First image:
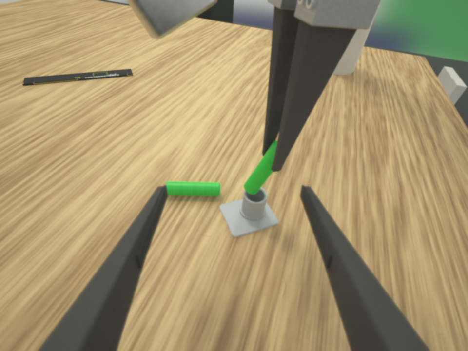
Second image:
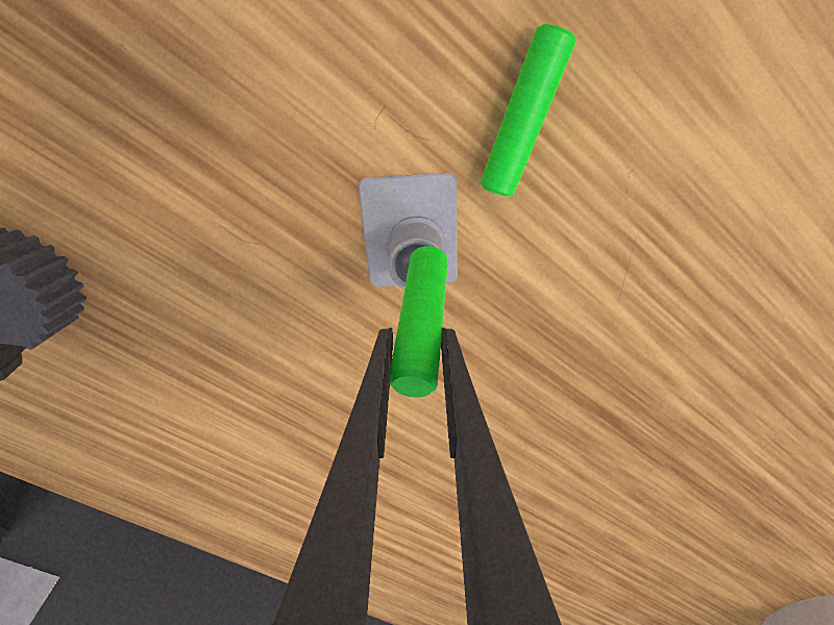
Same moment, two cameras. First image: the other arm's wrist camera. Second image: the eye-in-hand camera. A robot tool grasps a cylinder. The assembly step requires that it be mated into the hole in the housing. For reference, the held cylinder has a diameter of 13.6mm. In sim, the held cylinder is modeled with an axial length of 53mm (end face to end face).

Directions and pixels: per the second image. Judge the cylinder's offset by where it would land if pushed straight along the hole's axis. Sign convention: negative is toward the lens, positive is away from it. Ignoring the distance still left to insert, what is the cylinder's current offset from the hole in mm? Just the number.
-4.1
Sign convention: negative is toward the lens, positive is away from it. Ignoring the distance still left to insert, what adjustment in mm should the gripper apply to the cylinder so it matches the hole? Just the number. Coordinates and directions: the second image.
4.1
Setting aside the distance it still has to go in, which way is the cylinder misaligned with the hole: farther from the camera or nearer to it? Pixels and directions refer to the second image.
Nearer
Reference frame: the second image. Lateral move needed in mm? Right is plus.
-4.6 mm
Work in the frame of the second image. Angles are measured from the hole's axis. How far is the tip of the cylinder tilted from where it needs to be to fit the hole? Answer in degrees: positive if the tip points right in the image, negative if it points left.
+7°
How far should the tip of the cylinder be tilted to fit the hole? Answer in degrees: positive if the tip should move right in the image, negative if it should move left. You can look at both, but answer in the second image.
-7°
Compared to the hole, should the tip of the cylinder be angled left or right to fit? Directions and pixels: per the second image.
Left.
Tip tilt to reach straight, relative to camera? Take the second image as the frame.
20° away from the camera.
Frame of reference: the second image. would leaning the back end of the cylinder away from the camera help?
no
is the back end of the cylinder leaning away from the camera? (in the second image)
yes
